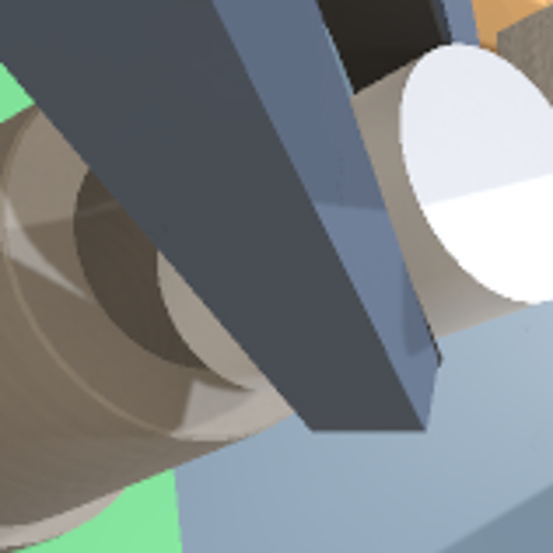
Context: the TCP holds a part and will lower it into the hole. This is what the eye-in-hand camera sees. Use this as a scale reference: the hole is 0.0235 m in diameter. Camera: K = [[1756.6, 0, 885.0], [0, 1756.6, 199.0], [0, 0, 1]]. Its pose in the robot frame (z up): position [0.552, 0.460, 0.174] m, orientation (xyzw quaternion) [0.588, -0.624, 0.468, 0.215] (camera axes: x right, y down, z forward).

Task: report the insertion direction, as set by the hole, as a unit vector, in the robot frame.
[0.00, 0.00, -1.00]
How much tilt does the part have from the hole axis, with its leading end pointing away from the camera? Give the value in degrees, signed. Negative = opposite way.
-3
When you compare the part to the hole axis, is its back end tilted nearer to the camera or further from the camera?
Further
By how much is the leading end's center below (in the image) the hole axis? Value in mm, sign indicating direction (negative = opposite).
6
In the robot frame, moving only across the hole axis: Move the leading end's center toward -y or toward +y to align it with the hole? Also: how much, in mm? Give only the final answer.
4 mm +y
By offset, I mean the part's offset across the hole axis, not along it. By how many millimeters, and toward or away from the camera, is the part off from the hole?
2 mm away from the camera.
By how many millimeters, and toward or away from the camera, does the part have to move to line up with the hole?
2 mm toward the camera.
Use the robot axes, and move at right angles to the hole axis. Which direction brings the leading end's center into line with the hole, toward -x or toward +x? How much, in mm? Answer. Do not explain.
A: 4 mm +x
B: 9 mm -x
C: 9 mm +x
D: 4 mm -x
A
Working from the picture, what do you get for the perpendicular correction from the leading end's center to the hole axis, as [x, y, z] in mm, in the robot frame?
[4.1, 4.2, 0.0]
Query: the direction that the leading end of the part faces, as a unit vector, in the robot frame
[-0.01, 0.05, -1.00]
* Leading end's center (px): (250, 285)
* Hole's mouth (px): (189, 248)
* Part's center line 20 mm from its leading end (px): (404, 215)
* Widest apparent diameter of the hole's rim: 253 px
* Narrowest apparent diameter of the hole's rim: 197 px
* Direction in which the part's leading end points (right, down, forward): [-0.84, 0.33, 0.42]
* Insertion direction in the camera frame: [-0.82, 0.33, 0.47]
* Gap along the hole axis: 3 mm
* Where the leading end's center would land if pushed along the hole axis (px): (231, 294)
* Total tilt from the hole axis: 3°
